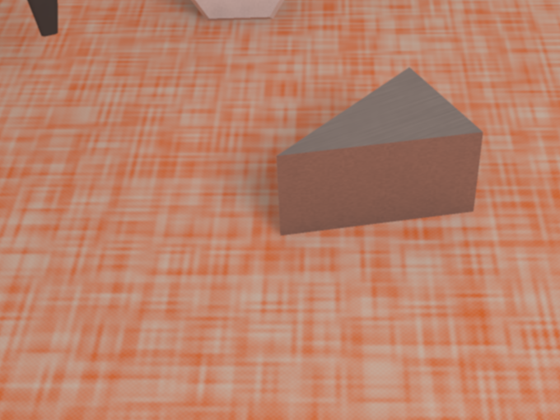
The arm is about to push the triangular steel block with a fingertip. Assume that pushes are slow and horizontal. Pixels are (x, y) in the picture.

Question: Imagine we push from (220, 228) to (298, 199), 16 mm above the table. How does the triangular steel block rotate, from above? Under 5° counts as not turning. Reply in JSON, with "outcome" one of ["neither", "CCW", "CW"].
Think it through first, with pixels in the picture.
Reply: In the picture, it goes mostly right.
The center of mass is at (389, 157). Projected to the push's height, it's at (388, 166).
The push's line passes through the center of mass.
Pushing right, through the center of mass, slides it with almost no turn.
Answer: {"outcome": "neither"}
